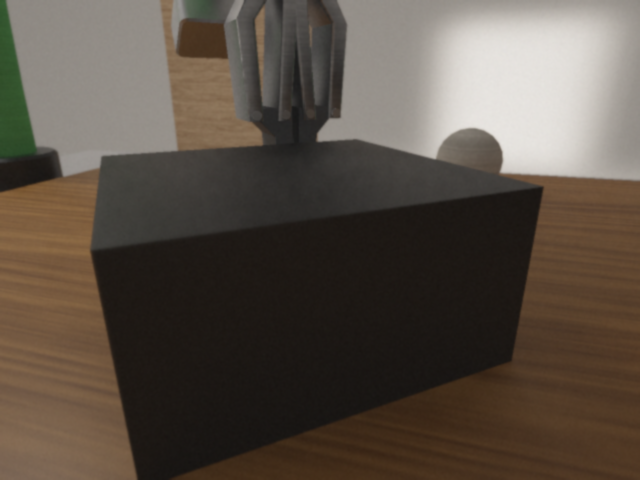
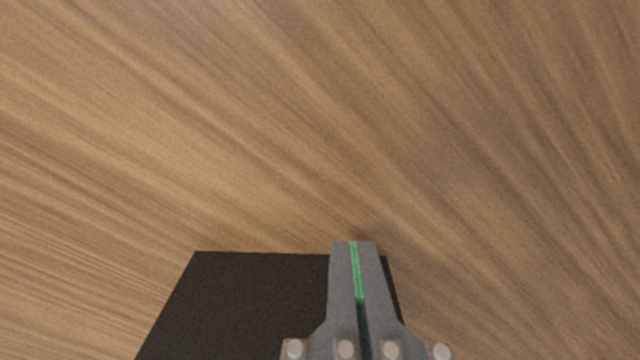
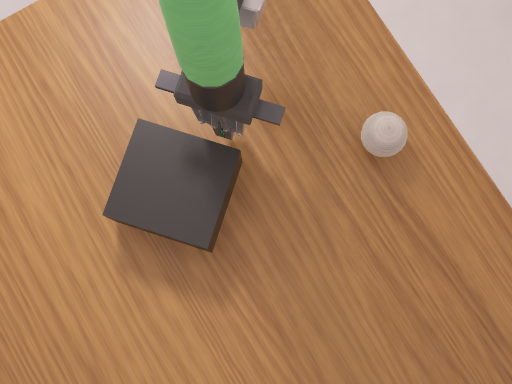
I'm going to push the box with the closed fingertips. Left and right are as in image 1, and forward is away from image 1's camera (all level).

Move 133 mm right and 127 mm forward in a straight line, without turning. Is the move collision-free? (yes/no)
no
